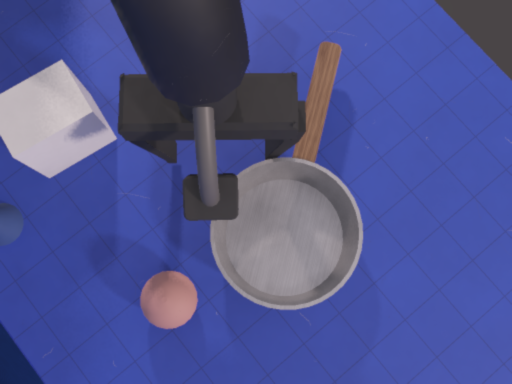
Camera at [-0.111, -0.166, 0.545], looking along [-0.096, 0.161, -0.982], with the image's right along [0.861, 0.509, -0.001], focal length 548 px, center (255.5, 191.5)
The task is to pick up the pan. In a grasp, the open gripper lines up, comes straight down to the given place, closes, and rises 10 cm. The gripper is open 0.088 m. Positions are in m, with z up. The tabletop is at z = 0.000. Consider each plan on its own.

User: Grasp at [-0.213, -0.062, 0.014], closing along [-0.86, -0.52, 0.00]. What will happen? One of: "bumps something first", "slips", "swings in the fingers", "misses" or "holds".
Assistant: misses

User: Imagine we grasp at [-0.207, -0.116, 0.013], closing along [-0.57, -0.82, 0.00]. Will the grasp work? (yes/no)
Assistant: no
